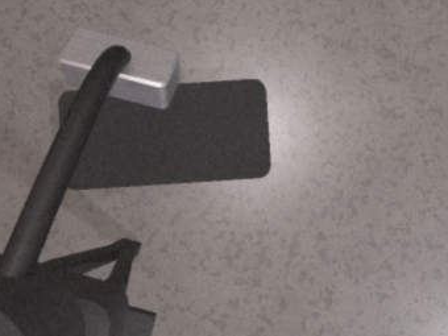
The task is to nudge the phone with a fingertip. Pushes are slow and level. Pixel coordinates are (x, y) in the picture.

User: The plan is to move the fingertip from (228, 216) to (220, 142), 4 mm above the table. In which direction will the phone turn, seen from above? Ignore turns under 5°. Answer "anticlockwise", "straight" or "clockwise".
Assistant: anticlockwise

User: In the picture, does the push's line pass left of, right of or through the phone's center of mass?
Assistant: Right of it
